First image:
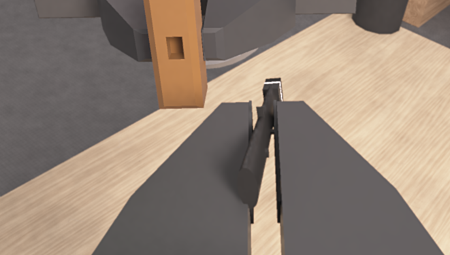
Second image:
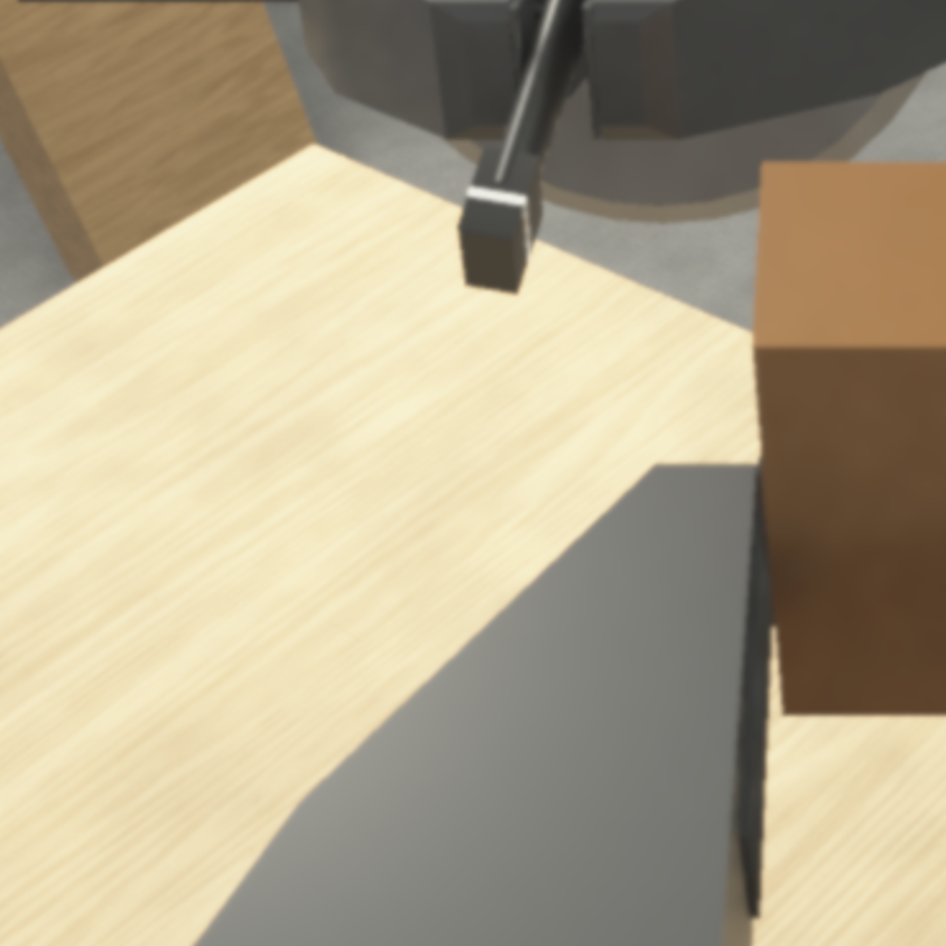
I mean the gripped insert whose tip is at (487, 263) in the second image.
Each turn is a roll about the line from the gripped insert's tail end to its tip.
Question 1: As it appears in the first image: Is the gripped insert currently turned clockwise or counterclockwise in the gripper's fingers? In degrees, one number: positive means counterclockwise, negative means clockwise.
6
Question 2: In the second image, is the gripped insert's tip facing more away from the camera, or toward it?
toward
